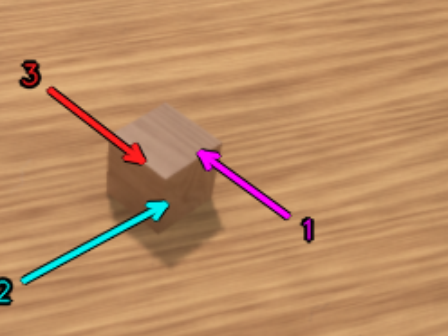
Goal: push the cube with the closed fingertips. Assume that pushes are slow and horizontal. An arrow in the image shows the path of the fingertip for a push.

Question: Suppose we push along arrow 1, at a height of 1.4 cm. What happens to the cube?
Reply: It slides, and turns counterclockwise by about 50° (seen from above).
